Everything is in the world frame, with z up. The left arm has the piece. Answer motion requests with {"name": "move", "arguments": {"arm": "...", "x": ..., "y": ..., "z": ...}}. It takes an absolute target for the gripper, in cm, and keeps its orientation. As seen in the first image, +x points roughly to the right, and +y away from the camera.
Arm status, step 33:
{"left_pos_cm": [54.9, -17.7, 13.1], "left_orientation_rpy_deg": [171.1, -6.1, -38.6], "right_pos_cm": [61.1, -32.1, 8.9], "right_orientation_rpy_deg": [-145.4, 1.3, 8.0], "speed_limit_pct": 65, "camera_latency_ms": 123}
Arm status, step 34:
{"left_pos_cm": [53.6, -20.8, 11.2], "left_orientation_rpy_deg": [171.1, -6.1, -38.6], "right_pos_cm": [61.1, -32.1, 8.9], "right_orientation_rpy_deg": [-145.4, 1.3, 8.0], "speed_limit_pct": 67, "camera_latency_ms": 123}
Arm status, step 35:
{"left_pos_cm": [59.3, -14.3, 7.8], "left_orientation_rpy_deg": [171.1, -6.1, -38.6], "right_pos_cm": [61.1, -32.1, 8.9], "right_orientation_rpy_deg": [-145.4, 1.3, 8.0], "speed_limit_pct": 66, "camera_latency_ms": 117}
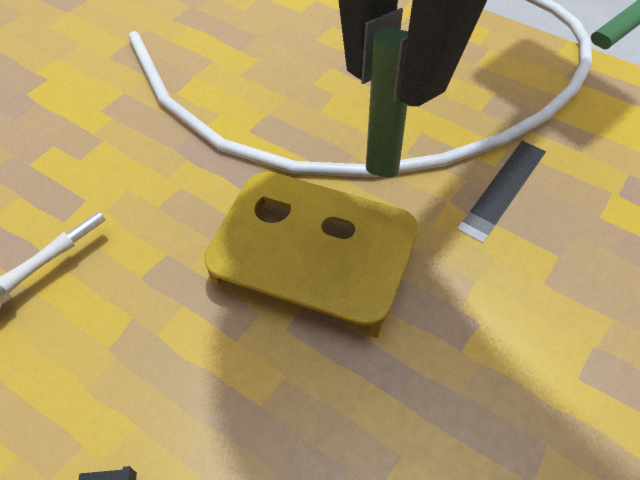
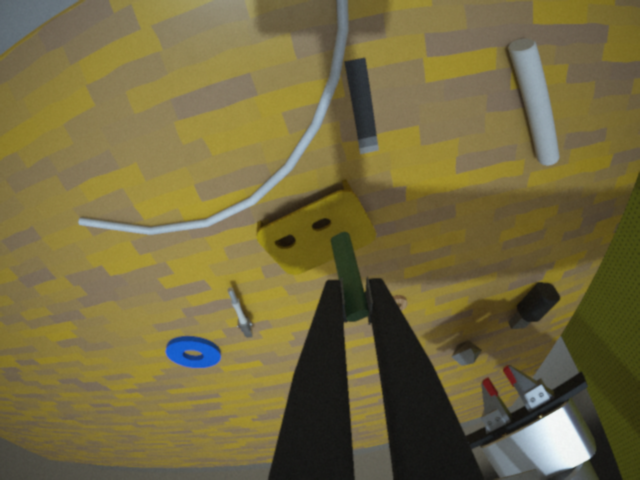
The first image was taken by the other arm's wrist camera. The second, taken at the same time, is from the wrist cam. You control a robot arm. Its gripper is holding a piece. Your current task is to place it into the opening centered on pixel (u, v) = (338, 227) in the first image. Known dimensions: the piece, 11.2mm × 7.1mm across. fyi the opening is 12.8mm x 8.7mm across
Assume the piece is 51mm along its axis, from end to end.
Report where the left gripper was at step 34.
[53.6, -20.8, 11.2]

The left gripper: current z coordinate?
7.8

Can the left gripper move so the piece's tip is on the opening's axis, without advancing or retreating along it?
{"name": "move", "arguments": {"arm": "left", "x": 57.9, "y": -14.9, "z": 7.8}}
